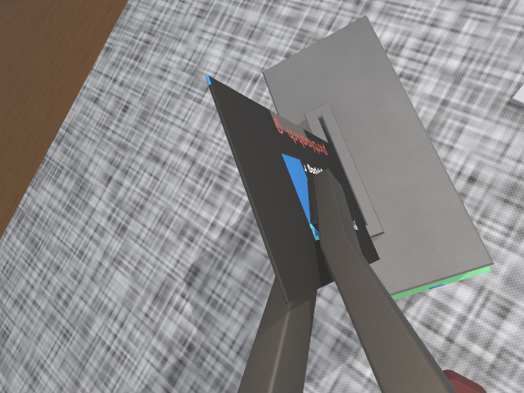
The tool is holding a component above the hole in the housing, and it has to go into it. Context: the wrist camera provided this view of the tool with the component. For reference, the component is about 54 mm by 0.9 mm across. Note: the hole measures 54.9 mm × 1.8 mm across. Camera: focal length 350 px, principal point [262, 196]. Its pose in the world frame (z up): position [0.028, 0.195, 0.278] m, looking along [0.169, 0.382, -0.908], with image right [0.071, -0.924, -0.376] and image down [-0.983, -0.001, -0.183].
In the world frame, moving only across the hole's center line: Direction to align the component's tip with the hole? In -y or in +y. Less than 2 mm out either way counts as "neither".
+y
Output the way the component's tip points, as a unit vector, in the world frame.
[0.13, -0.13, -0.98]
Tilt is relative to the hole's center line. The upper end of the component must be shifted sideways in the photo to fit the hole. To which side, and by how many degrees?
Right, 8°
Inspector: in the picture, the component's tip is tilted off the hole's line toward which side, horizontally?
Right
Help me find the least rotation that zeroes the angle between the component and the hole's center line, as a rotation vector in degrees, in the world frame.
[8, 7, 0]
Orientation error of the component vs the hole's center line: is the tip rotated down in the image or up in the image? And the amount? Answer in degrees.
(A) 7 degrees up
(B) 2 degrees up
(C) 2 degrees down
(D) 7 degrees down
A
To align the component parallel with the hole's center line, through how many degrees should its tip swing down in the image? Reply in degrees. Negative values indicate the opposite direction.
7
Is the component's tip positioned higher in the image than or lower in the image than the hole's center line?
Lower
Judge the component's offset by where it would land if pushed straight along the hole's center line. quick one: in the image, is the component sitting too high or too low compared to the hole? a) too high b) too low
b
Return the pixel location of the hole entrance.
[340, 168]
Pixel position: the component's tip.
[352, 199]
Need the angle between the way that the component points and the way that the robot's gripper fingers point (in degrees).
52 degrees
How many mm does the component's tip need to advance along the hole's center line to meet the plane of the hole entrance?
3 mm
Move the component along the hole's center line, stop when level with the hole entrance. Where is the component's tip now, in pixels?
[353, 200]
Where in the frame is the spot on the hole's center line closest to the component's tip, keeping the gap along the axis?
[339, 166]
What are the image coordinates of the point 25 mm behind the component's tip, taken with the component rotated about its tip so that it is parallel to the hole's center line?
[343, 187]
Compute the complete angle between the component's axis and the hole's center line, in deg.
10 degrees
